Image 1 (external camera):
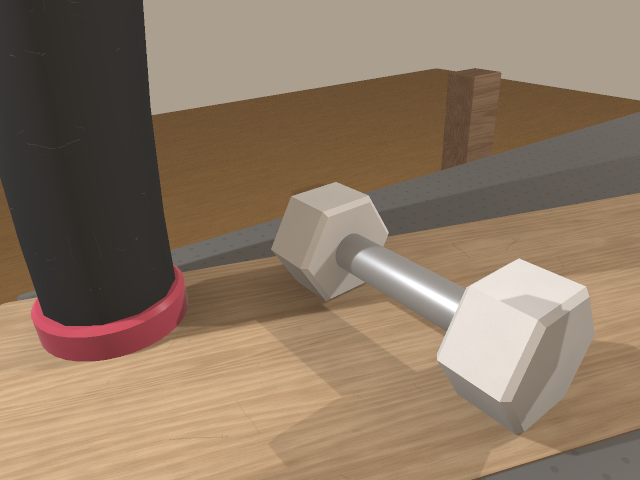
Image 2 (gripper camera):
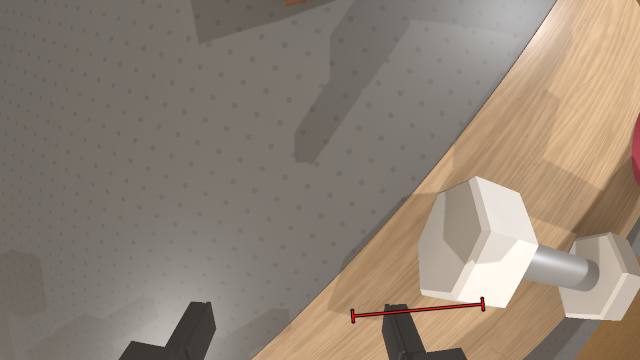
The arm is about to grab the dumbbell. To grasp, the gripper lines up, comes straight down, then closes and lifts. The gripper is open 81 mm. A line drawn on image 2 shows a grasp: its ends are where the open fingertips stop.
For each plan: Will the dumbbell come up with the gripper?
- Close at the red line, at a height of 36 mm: No.
